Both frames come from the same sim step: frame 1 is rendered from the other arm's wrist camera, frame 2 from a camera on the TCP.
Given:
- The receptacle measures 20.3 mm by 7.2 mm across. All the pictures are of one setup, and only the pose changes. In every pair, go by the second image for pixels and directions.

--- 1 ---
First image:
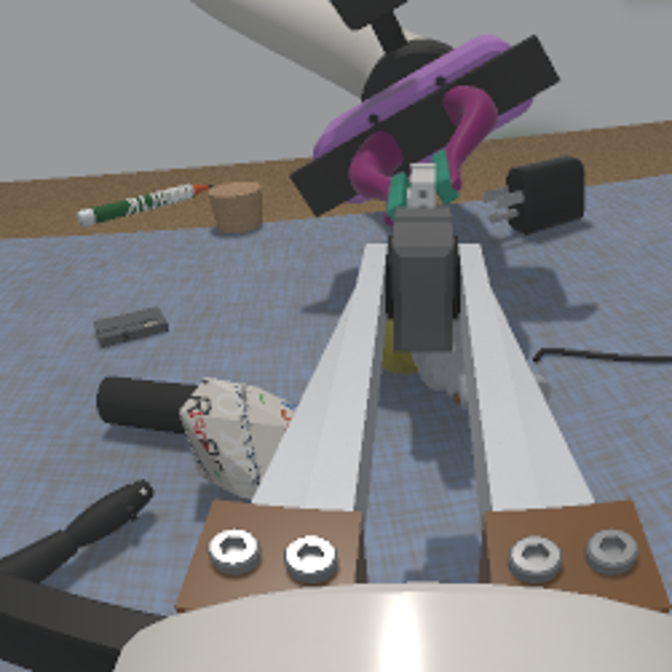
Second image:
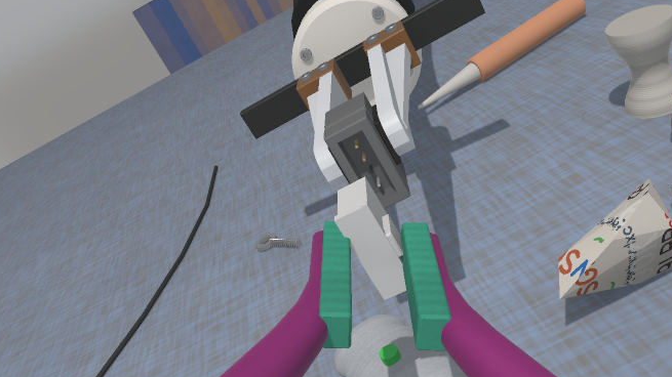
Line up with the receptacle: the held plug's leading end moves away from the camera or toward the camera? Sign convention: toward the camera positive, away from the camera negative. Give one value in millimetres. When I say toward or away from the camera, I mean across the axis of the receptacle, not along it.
0.2
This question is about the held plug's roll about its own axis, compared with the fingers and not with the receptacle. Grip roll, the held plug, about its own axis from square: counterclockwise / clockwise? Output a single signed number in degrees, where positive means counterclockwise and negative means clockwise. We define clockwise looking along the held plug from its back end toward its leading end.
30
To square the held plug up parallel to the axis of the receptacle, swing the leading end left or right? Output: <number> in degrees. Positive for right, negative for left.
0
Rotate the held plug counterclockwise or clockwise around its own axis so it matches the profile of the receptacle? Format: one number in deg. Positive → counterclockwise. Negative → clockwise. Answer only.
0
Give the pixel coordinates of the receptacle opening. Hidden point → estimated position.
(368, 168)

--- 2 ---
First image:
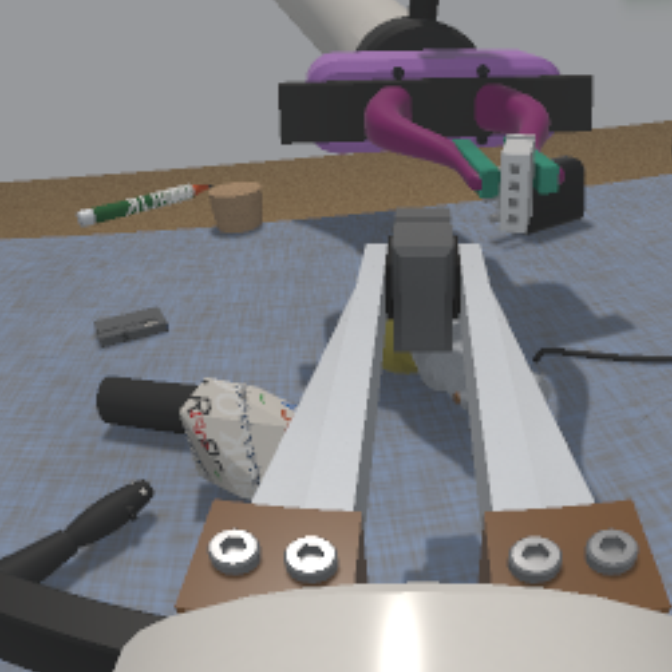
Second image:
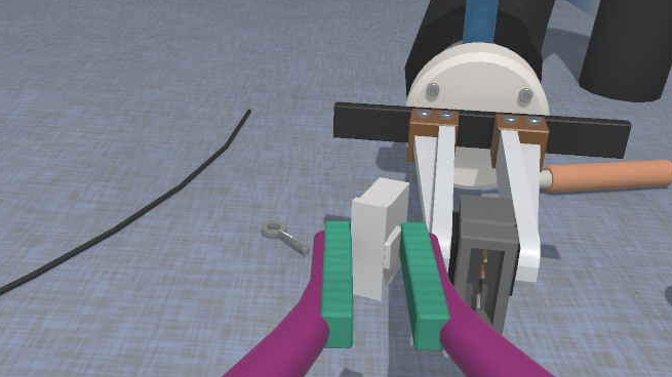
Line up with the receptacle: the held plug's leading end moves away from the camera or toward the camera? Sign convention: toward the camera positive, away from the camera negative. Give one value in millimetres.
-16.1
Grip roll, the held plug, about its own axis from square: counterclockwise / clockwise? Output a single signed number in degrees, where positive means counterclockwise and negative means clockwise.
0
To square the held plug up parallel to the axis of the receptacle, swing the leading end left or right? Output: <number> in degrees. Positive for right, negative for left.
-13
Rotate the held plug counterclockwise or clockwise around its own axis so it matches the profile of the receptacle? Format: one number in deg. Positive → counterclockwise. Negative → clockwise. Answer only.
0
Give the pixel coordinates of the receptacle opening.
(482, 288)
